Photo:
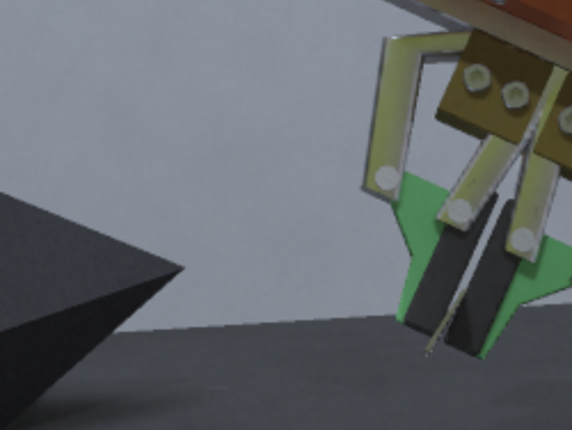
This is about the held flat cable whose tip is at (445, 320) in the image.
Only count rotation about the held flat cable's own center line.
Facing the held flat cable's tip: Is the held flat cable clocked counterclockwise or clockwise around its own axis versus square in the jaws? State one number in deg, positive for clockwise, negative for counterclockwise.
+8
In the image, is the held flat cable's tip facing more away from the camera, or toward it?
Toward
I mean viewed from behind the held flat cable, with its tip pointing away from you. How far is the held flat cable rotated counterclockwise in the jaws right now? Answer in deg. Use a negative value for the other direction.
+8
